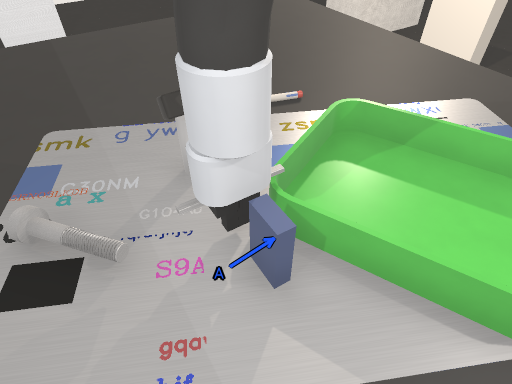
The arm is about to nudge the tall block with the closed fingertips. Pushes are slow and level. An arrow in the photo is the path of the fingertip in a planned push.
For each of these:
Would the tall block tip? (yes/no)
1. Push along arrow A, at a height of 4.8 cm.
yes
